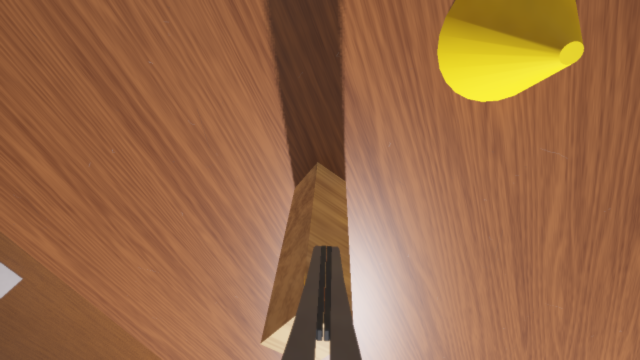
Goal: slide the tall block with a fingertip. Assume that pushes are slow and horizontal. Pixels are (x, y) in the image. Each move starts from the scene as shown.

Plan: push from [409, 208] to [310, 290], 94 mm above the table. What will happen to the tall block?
It starts to tip over.

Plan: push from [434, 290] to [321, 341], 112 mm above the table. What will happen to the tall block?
It starts to tip over.
